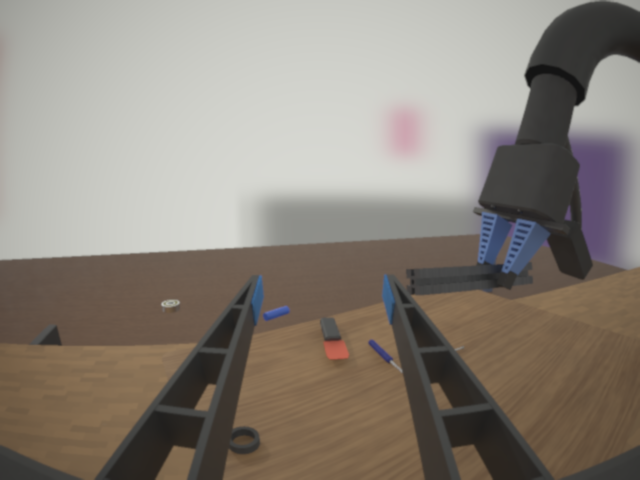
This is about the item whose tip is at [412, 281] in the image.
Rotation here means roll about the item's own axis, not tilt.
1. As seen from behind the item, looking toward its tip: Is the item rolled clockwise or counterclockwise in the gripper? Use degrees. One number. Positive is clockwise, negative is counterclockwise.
17
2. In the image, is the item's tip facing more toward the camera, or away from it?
Toward
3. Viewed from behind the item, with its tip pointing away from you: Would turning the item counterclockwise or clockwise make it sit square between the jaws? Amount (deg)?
17 degrees counterclockwise
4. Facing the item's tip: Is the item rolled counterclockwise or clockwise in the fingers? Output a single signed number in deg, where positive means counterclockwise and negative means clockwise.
17
